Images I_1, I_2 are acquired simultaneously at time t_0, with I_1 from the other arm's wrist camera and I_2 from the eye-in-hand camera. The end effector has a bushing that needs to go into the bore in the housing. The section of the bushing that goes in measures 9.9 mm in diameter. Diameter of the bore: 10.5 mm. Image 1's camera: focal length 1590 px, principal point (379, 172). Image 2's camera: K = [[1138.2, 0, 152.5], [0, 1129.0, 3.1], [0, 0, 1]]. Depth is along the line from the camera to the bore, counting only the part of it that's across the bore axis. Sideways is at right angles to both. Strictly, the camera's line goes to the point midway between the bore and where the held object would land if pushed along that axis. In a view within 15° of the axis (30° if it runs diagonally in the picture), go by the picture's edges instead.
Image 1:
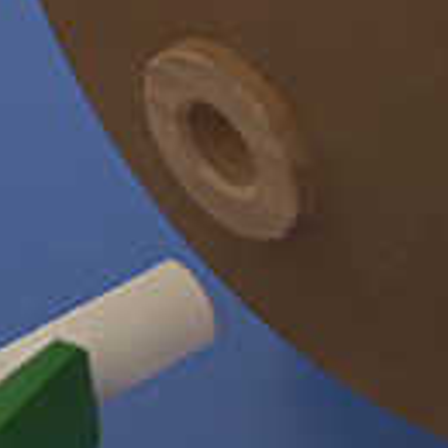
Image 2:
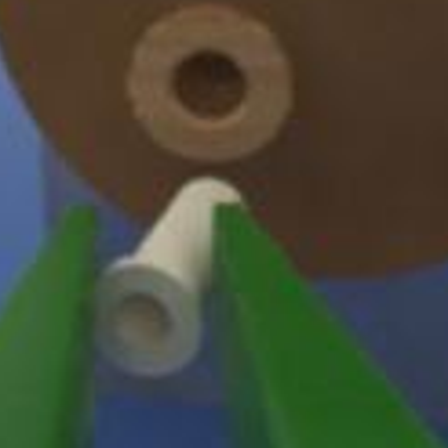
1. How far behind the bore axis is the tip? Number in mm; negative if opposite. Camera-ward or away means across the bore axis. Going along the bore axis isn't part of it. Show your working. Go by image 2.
Image 2: tip at (211, 213), bore at (209, 88)
Image 1: tip at (187, 302), bore at (216, 149)
Let g be the gap along the axis, d the offset away from image 2's camera, and s the offset to the right in image 2
s ≈ 5.5 mm
In image 2 it looks 16.0 mm out along the axis: 0.38 g + 0.93 d - 0.04 s = 16.0
In image 1 it looks 11.9 mm out along the axis: 0.88 g + 0.42 d - 0.23 s = 11.9
Solving: g = 8.2 mm, d = 14.1 mm
Answer: 14.1

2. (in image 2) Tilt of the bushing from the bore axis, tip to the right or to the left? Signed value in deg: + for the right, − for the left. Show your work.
Tip at (211, 213)
30 mm back along its center line: (147, 313)
If it were straight, that would be at (176, 335)
The difference has a component of 34.7 px to the left
At about 8.99 px/mm, that's 34.7 / 8.99 = 3.9 mm
Its back end leans asin(3.9 / 30) = 7° that way, so its tip points to the right
Answer: 7

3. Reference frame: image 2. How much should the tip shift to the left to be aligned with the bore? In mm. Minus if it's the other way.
5.5

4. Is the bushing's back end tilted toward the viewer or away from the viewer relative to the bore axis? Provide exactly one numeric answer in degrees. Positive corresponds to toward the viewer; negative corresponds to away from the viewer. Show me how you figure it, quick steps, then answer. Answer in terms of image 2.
If it were straight, the bushing would be seen about 28° from end-on
It's seen about 26° from end-on
Its back end leans 28 - 26 = 2° toward the viewer, so its tip points away from the viewer
Answer: 2
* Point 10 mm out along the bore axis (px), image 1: (144, 199)
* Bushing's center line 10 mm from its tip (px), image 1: (109, 345)
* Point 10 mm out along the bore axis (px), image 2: (199, 115)
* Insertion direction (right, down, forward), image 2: [0.18, -0.28, 0.94]
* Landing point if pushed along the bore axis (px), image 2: (218, 187)
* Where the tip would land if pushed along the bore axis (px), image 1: (242, 260)
